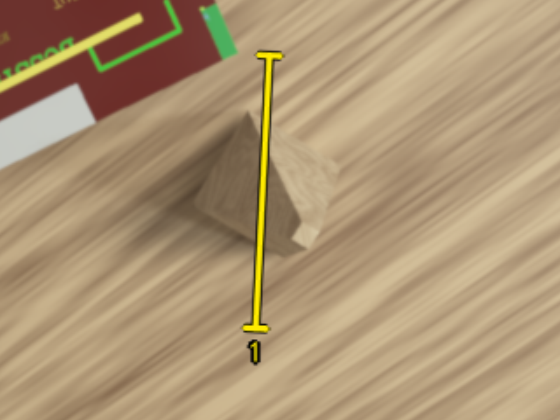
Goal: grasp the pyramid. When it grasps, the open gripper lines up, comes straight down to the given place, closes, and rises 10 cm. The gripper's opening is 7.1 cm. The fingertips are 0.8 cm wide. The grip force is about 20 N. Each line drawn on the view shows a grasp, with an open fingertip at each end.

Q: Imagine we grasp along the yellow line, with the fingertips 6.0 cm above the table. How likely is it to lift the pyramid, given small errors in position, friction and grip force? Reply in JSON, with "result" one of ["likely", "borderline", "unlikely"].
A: {"result": "unlikely"}
